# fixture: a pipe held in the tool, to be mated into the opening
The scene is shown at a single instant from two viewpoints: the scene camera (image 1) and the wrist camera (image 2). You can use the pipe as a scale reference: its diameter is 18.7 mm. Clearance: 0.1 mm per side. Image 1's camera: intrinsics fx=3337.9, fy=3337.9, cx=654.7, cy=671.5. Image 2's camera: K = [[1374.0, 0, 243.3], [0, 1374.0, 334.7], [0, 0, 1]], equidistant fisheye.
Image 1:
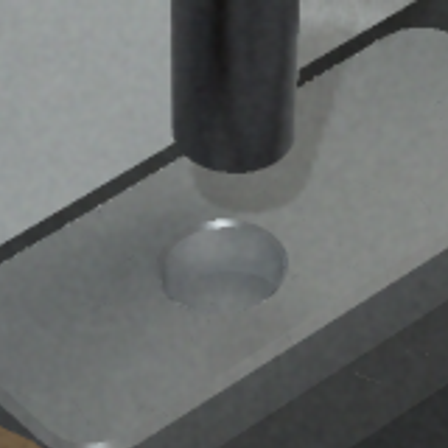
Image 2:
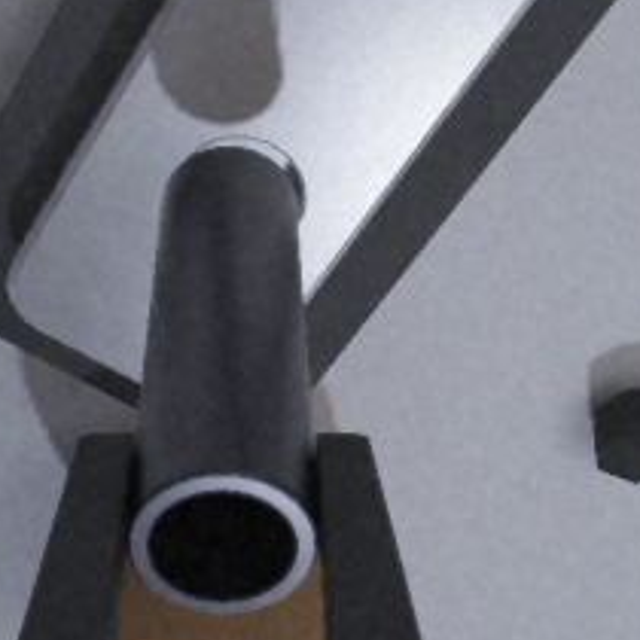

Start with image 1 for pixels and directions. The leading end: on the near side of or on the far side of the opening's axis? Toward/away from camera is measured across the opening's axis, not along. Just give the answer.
far side
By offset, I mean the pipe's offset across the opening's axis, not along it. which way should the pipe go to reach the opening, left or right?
left
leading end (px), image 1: [233, 129]
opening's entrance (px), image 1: [221, 266]
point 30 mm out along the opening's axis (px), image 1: [203, 121]
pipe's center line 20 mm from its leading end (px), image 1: [234, 30]
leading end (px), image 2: [229, 207]
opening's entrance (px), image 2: [240, 195]
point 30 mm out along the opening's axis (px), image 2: [218, 299]
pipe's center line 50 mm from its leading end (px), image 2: [224, 423]
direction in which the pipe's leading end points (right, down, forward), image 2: [0.00, -0.54, 0.84]
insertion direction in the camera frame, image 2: [0.10, -0.55, 0.83]
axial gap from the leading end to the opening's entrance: 20.5 mm
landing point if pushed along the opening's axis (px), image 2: [243, 142]
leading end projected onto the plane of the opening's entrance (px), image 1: [245, 227]
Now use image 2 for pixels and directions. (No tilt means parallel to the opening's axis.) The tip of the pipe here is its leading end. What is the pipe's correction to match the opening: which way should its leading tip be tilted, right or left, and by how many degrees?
Right, 5.2 degrees
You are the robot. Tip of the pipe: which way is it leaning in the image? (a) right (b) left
b
